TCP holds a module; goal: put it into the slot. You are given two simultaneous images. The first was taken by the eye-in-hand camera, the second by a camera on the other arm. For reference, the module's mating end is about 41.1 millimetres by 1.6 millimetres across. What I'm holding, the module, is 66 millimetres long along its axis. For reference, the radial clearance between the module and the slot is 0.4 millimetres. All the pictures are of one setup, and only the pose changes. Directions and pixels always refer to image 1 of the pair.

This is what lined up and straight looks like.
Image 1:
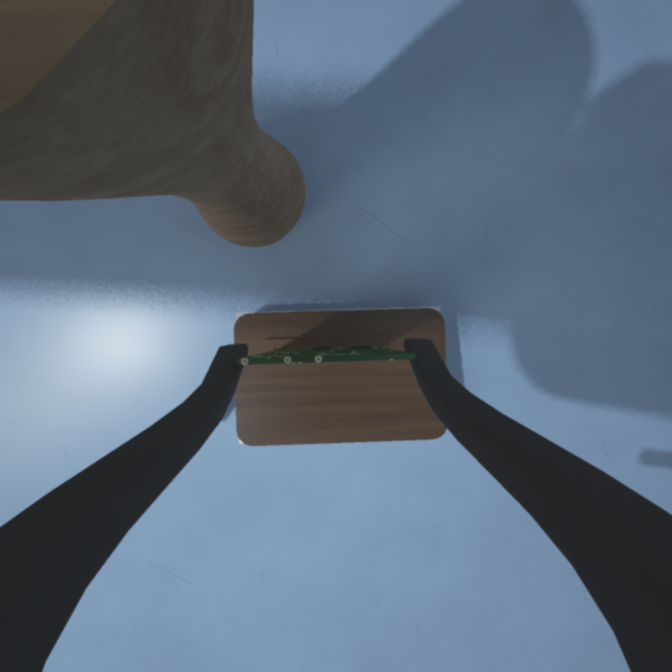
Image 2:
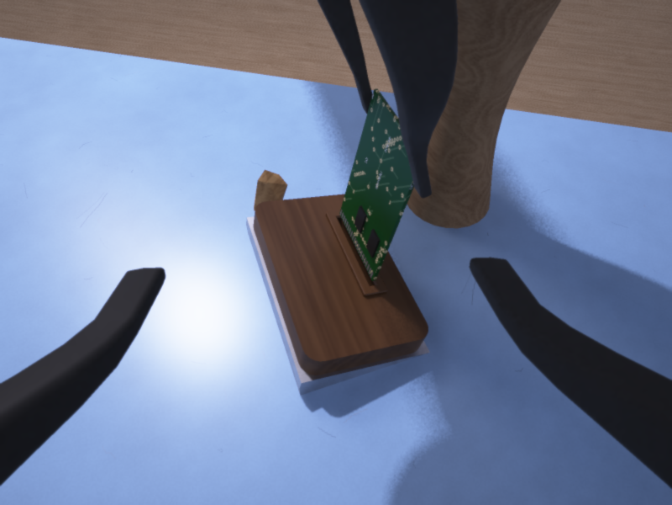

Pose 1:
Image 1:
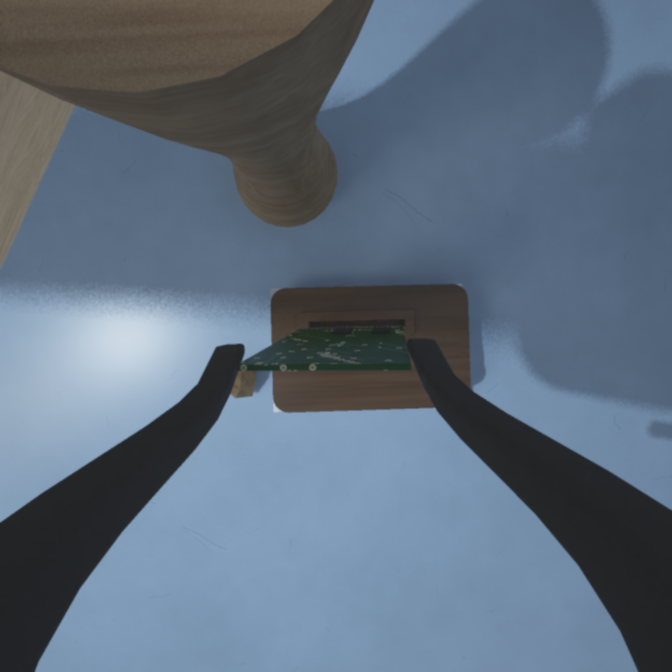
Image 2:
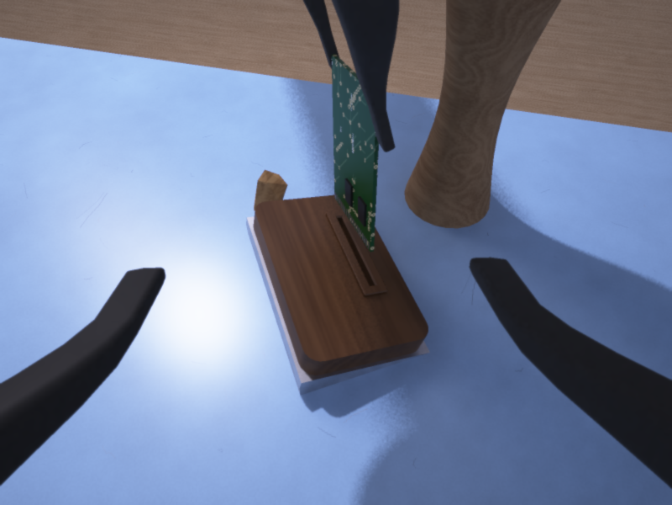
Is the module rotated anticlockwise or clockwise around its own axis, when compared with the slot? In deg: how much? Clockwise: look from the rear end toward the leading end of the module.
0°
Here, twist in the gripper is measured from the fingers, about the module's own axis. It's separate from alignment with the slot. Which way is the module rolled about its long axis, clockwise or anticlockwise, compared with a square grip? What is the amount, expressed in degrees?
1° anticlockwise
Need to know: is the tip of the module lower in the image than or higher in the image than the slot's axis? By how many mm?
3.0 mm lower
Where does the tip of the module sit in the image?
[350, 328]
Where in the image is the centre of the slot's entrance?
[357, 323]
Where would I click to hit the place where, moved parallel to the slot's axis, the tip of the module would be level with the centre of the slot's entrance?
[348, 329]
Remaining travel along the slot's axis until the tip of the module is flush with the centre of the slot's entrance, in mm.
13.1 mm

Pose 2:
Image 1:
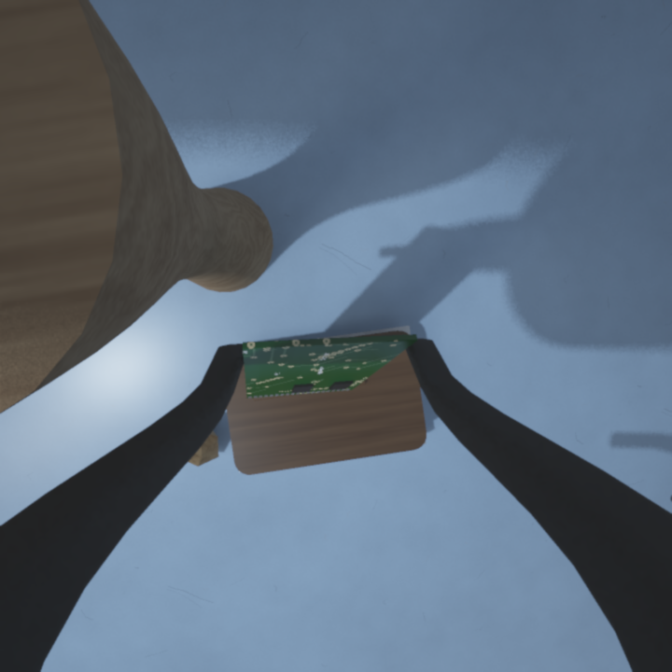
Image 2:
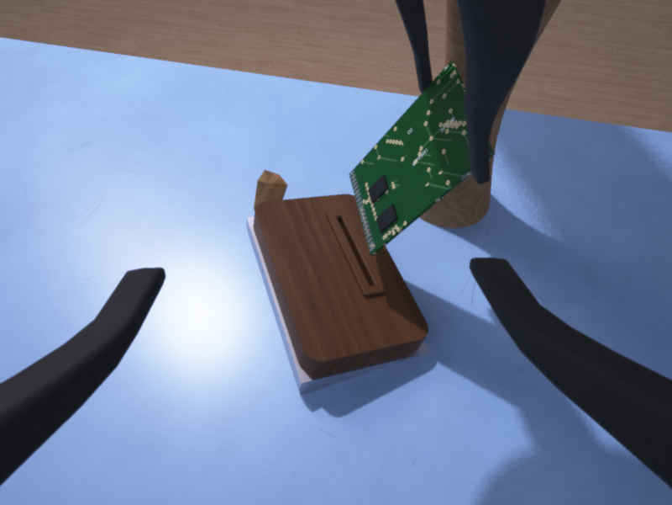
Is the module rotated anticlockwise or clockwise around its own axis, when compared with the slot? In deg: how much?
4° clockwise
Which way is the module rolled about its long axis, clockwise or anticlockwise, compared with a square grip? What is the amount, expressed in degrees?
4° anticlockwise
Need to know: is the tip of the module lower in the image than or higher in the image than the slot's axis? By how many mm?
2.1 mm lower
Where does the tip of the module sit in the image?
[300, 392]
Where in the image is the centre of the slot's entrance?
[308, 380]
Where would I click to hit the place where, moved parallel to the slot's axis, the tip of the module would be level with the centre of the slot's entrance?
[303, 385]
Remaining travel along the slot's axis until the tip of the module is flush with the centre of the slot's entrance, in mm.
20.5 mm
